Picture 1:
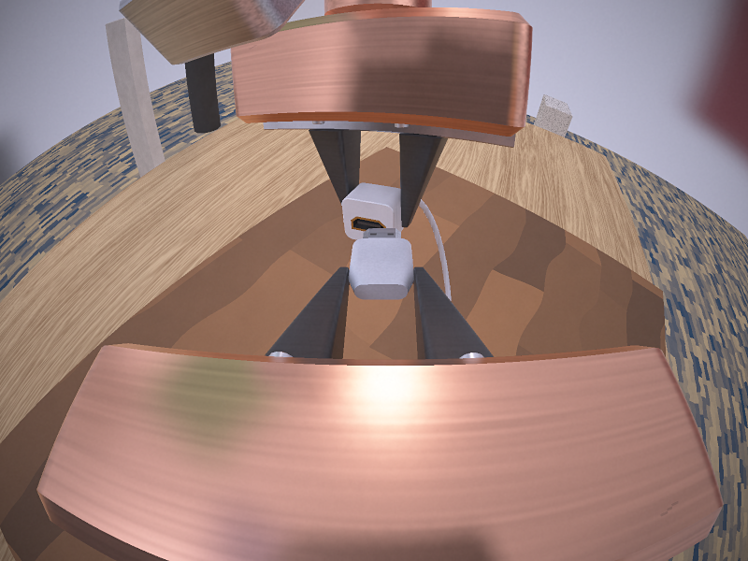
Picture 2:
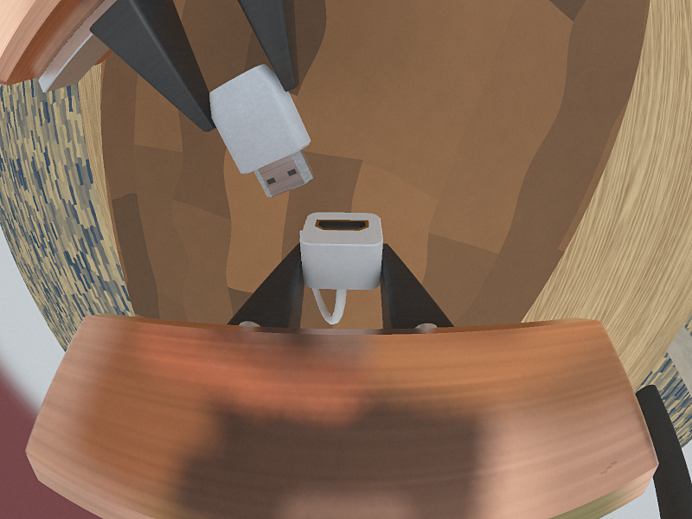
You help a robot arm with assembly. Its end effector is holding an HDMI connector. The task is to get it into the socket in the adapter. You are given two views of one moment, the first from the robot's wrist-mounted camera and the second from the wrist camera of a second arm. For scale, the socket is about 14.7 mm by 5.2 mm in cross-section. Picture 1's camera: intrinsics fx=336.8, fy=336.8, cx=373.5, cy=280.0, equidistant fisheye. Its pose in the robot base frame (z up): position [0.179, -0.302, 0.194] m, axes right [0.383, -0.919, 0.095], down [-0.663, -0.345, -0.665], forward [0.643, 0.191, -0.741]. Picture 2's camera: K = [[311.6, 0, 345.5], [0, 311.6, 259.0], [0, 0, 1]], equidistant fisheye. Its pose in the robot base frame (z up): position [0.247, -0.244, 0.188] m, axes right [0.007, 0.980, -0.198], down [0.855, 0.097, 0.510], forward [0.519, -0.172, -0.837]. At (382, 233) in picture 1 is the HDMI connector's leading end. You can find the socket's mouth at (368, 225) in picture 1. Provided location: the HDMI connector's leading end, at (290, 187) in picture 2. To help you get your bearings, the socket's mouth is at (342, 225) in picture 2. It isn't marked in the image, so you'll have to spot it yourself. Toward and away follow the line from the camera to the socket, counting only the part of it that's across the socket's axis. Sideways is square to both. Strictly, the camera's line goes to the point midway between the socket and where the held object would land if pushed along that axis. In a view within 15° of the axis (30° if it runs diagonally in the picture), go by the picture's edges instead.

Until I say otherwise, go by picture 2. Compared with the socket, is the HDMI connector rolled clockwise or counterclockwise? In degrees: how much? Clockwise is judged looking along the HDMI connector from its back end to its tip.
0°
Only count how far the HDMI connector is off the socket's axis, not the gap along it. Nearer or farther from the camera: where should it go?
farther
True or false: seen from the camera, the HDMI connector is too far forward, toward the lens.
True
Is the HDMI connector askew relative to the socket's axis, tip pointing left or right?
Right
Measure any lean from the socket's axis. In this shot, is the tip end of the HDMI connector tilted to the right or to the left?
It's tilted to the right.
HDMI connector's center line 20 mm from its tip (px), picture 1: (381, 266)
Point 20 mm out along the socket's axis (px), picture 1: (347, 251)
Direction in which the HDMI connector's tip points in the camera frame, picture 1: [0.03, -0.66, 0.75]
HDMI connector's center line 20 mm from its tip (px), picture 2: (257, 121)
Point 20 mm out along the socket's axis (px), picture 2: (341, 163)
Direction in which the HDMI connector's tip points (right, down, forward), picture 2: [0.37, 0.77, 0.52]
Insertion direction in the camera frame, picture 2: [0.00, 0.84, 0.55]
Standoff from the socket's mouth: 16 mm
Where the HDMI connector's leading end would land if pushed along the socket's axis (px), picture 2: (294, 239)
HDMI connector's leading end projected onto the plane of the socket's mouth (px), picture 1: (396, 212)
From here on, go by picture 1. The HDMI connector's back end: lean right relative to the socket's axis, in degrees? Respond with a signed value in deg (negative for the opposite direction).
+17
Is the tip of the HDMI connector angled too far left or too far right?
Too far left
